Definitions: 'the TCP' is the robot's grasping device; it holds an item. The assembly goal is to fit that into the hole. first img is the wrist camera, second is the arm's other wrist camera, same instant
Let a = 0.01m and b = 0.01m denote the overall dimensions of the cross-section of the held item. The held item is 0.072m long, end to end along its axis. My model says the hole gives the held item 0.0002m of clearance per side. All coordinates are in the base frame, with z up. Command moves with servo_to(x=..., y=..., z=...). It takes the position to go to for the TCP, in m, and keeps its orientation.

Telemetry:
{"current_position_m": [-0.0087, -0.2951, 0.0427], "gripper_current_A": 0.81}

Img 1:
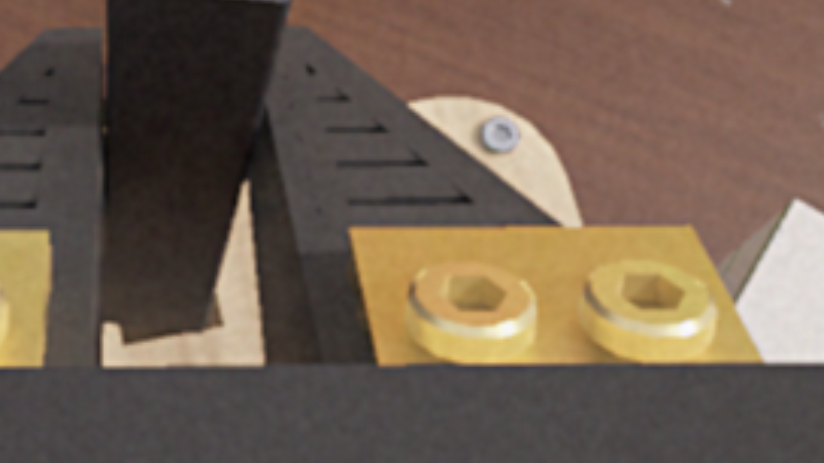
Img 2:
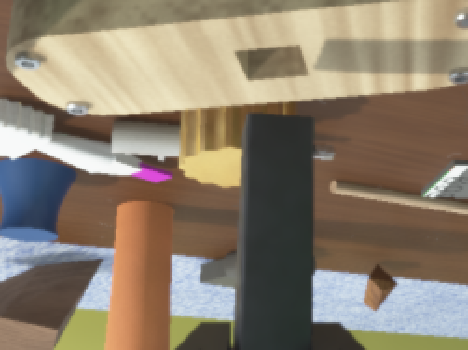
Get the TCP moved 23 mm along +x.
servo_to(x=0.0143, y=-0.2951, z=0.0427)

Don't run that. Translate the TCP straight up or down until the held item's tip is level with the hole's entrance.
servo_to(x=-0.0087, y=-0.2951, z=0.0306)
